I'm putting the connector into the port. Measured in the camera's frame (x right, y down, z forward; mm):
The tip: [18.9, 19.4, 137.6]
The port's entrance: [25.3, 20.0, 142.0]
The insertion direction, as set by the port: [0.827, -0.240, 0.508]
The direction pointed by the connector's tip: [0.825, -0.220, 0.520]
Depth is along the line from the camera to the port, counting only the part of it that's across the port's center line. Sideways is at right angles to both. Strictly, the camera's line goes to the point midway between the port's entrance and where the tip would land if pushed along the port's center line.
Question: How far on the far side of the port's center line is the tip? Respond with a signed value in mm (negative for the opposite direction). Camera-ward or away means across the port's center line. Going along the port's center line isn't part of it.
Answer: -1.2

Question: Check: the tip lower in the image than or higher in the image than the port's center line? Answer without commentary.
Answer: Higher

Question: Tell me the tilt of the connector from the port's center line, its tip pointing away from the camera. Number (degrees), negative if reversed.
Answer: 1

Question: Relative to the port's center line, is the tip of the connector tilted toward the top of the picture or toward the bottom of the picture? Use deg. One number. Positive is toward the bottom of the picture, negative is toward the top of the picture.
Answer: 1
